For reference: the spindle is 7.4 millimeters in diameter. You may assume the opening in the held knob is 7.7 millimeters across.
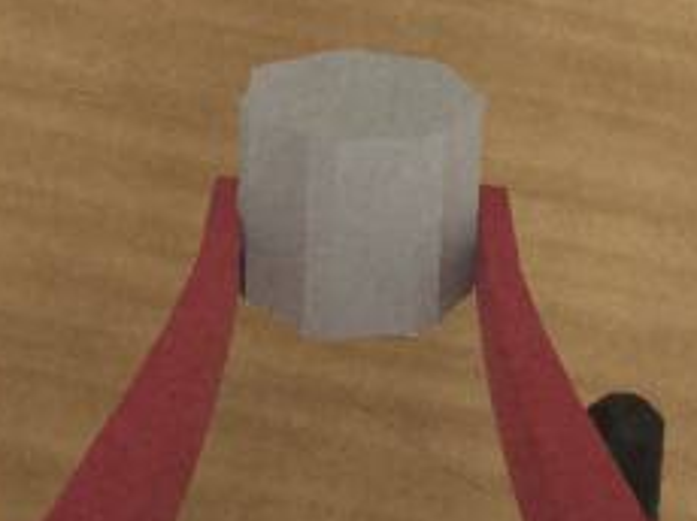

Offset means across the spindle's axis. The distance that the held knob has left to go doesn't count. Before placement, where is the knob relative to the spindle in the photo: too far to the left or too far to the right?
It's too far to the left.

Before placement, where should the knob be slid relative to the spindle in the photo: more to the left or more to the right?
It should be slid more to the right.
